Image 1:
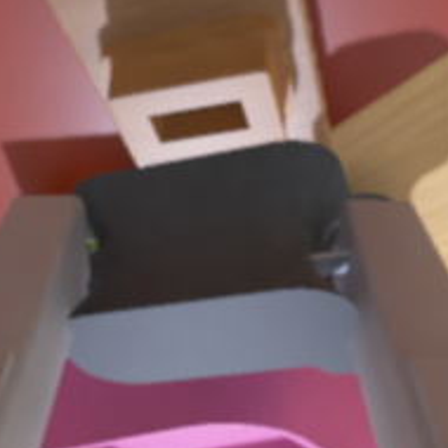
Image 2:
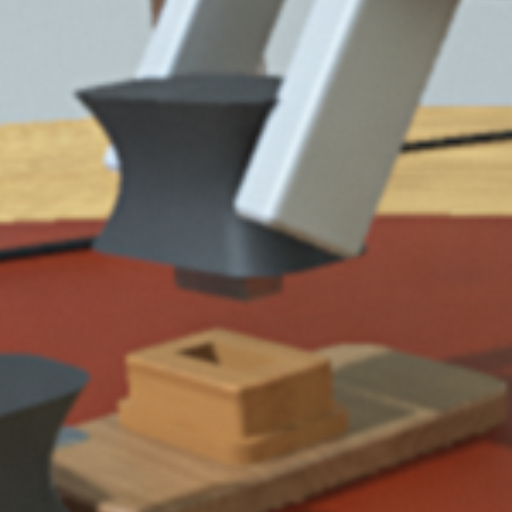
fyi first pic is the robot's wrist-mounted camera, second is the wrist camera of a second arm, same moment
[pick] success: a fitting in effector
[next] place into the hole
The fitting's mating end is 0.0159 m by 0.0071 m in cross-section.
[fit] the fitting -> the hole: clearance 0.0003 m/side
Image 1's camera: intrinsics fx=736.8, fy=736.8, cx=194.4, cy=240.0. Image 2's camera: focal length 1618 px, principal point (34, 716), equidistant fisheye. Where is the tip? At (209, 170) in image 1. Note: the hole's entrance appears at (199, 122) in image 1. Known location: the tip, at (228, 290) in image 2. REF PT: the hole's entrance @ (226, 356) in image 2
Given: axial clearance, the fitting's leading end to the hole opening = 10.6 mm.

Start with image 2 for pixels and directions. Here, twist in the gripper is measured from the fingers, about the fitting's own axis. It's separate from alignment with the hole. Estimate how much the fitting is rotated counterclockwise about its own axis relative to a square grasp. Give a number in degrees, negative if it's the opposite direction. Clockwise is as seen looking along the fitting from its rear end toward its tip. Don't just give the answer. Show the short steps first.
Across its tip, its midline runs from (211, 295) to (245, 285)
Square in the fingers, that would run from (207, 294) to (249, 286)
So it's rolled about 18° counterclockwise
Answer: 18
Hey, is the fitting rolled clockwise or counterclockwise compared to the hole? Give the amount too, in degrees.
3° counterclockwise
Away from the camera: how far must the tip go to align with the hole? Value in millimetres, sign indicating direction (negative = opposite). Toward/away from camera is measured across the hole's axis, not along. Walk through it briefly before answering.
Image 2: tip at (228, 290), hole at (226, 356)
Image 1: tip at (209, 170), hole at (199, 122)
Let g be the gap along the axis, d the offset away from image 2's camera, and s the offset to the right in image 2
s ≈ 1.1 mm
In image 2 it looks 9.7 mm out along the axis: 0.96 g + 0.28 d = 9.7
In image 1 it looks 1.9 mm across the axis (right is positive): -0.93 d + 0.37 s = 1.9
Solving: g = 10.6 mm, d = -1.6 mm
Answer: 1.6
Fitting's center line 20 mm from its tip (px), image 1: (208, 277)
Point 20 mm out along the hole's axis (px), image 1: (196, 219)
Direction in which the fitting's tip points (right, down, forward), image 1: [0.02, -0.85, 0.53]
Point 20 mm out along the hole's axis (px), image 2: (215, 226)
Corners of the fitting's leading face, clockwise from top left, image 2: (178, 288), (211, 279), (280, 292), (247, 302)
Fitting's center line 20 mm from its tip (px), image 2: (216, 157)
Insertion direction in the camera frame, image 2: [0.12, 0.87, 0.47]
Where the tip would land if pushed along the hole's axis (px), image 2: (234, 358)
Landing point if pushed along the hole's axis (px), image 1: (210, 121)
